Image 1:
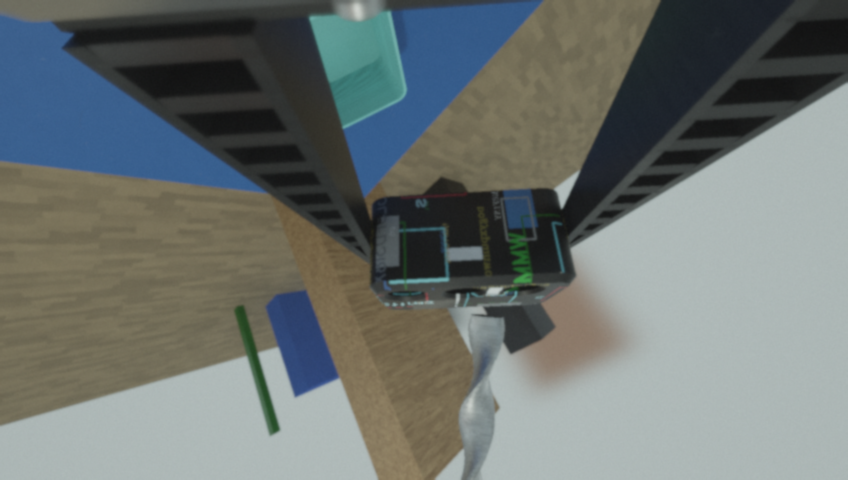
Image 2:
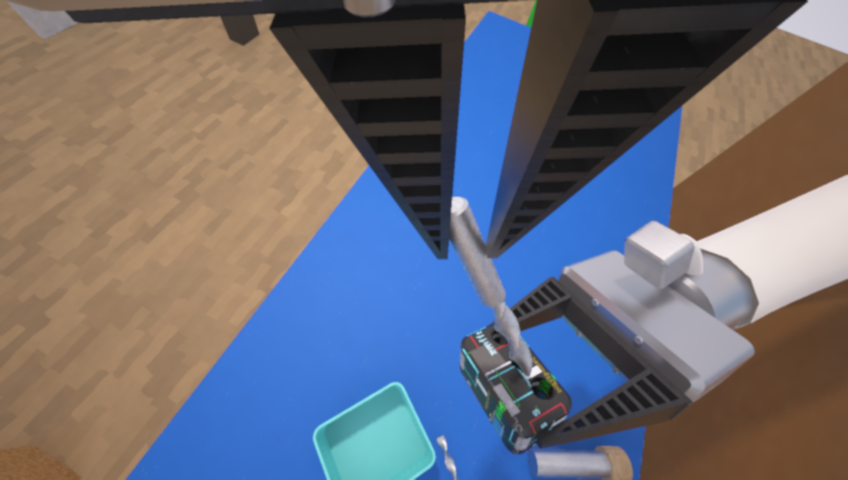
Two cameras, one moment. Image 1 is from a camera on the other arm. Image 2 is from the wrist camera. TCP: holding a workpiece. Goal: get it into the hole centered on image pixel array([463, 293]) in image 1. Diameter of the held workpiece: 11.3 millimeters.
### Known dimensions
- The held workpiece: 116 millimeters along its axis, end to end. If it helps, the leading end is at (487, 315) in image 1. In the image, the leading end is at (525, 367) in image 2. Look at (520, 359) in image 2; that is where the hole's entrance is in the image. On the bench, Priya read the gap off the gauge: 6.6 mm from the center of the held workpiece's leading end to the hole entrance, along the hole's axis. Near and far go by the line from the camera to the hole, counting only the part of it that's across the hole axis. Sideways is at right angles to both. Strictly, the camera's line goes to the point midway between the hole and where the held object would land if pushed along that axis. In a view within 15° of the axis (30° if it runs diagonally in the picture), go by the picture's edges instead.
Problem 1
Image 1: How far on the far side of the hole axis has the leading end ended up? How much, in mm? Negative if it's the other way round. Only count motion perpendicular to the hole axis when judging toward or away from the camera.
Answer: +5.1
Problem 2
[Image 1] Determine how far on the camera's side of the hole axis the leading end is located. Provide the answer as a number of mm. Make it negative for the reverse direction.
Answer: -5.1
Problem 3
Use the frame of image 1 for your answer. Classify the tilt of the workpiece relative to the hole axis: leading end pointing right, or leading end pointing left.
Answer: Right
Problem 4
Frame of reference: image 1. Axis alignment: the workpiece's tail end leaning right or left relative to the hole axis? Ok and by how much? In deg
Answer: Left, 12°
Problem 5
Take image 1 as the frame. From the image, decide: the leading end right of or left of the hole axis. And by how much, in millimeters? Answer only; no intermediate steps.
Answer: Right, 6.7 mm
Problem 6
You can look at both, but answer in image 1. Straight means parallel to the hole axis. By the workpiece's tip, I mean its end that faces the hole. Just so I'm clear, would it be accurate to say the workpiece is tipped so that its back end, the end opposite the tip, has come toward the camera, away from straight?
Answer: No
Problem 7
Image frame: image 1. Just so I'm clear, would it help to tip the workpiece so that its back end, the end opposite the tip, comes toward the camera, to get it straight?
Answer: Yes
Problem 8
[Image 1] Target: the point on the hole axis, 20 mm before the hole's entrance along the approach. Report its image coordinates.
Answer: (469, 361)
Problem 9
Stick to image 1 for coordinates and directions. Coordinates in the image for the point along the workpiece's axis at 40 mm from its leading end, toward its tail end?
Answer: (474, 445)
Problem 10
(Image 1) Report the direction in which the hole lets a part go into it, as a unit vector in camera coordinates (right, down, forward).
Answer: [-0.04, -0.92, 0.38]
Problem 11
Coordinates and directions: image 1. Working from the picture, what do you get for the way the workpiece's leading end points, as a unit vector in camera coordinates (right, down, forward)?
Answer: [0.11, -0.99, 0.05]
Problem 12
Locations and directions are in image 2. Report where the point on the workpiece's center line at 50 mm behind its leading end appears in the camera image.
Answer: (501, 315)
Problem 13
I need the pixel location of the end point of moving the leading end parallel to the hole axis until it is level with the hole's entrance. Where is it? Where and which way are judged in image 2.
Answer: (523, 372)
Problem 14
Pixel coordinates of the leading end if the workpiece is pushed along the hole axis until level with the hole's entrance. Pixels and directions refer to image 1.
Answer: (485, 295)
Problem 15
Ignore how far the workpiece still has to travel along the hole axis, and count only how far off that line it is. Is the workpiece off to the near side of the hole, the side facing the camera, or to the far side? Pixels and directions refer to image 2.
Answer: near
